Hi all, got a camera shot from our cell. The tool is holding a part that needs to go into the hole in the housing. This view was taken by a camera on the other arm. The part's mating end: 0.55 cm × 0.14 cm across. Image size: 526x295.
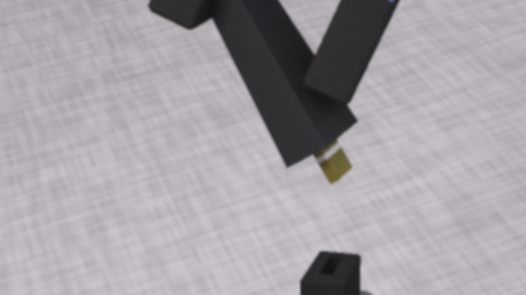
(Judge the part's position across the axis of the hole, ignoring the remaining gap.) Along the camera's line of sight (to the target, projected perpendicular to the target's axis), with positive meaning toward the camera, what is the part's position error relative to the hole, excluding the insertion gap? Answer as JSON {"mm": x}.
{"mm": -6}
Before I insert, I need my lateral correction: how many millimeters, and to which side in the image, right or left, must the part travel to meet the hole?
1 mm, left
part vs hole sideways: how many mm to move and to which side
1 mm, left
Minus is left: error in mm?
1 mm
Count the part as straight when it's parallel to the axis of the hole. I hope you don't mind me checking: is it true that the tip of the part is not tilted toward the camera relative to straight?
No
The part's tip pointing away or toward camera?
toward
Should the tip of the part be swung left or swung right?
It should be swung left.
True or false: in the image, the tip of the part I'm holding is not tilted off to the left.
True
